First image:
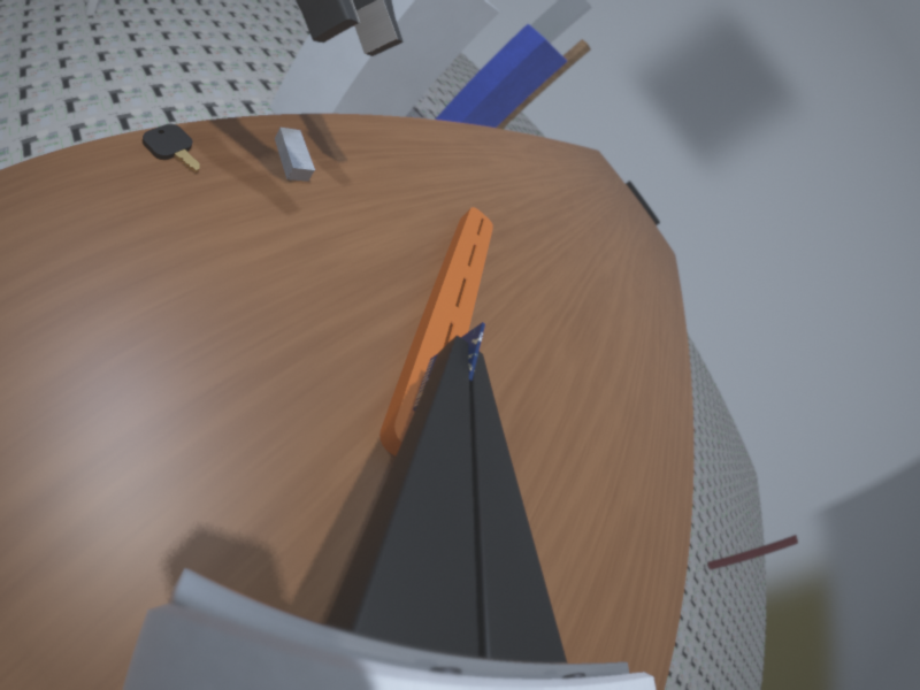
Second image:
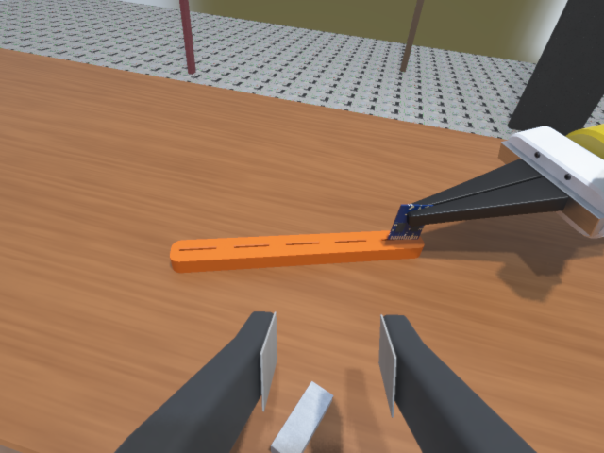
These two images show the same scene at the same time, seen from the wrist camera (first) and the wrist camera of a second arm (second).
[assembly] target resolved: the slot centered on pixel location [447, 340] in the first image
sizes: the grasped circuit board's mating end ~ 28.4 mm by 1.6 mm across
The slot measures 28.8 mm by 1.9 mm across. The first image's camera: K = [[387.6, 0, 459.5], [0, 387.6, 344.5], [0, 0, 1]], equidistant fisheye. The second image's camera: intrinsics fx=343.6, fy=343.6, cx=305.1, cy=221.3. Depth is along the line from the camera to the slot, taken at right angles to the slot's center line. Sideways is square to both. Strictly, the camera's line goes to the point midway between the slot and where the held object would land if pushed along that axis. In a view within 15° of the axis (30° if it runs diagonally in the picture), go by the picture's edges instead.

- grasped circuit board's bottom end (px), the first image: (423, 384)
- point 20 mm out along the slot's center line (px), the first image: (472, 322)
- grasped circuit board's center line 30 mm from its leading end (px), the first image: (466, 356)
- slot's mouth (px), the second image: (350, 240)
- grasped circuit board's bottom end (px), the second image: (402, 238)
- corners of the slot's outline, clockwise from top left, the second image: (334, 240), (365, 239), (366, 240), (335, 242)
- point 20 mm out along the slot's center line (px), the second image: (354, 223)
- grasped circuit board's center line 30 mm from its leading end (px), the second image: (414, 211)
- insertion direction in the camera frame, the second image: [-0.09, 0.77, 0.63]
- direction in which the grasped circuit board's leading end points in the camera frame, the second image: [-0.14, 0.76, 0.63]
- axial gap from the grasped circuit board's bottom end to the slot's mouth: 9.9 mm
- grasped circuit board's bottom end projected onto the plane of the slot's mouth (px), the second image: (399, 247)
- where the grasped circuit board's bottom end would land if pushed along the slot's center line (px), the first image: (410, 392)
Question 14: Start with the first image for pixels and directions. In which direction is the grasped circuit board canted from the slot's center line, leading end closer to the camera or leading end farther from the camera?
farther
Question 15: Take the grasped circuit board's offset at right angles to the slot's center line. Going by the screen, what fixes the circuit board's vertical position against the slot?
Bring it higher
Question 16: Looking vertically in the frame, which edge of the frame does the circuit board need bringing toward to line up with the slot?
The top edge
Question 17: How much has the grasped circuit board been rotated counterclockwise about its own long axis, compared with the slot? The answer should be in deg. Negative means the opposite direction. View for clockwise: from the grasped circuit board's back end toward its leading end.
0
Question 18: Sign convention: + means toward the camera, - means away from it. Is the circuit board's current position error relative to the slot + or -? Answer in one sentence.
The error is +.
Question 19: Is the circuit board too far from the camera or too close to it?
Too close to the camera, by 42.6 mm.
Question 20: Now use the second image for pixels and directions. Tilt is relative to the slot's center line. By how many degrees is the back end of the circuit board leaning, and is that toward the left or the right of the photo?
3°, toward the right.
